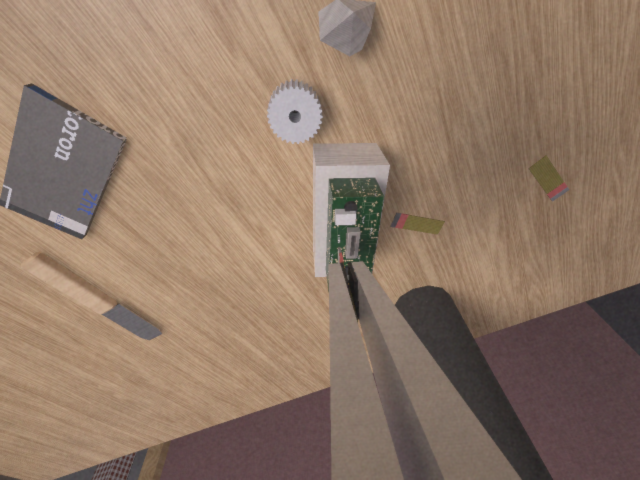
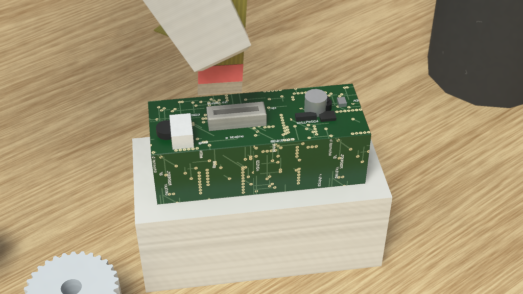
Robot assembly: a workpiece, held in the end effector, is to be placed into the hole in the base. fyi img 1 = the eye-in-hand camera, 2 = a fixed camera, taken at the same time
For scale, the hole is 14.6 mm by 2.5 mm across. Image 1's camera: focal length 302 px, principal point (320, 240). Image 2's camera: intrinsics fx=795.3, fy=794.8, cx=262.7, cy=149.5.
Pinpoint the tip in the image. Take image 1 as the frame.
(339, 256)

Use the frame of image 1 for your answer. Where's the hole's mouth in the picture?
(353, 246)

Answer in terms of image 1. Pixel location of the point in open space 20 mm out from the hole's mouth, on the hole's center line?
(359, 270)

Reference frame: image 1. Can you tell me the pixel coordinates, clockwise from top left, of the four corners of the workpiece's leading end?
(337, 247), (340, 247), (340, 265), (338, 265)

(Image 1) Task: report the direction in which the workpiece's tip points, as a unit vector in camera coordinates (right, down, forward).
[-0.12, -0.66, 0.74]

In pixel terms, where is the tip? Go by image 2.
(219, 92)

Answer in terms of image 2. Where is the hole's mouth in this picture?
(236, 109)

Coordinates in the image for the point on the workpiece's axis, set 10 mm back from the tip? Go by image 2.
(220, 64)

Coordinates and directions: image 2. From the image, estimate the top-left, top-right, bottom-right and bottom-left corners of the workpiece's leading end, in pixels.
(197, 93), (240, 90), (241, 92), (198, 95)

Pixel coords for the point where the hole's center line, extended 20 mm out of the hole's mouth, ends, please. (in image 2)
(234, 59)

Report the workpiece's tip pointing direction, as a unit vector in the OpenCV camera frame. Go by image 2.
[-0.07, 0.78, 0.62]

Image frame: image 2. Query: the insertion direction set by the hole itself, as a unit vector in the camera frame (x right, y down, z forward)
[0.00, 0.74, 0.67]

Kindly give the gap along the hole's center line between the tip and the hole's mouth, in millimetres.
16 mm

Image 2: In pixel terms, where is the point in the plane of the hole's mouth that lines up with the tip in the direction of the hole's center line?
(221, 131)

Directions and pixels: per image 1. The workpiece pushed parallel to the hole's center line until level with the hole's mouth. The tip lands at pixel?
(335, 238)

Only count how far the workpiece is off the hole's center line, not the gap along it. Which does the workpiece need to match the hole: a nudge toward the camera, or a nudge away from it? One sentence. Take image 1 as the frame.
It needs a nudge away from the camera.

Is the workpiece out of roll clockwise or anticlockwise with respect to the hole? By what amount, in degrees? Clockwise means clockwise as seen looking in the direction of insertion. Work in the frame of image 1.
anticlockwise, 4°

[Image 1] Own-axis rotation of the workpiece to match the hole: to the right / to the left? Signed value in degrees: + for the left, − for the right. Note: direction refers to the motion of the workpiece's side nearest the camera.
-4

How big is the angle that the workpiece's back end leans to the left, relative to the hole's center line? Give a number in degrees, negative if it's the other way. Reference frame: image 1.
-2

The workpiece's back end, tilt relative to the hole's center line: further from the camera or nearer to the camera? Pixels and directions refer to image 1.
further

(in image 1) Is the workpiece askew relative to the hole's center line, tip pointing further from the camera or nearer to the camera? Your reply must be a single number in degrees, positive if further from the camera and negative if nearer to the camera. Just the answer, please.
-5

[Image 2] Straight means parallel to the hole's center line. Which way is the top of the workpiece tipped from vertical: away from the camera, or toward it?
away

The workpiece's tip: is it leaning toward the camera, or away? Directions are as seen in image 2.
toward

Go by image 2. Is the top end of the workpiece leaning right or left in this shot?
Right.
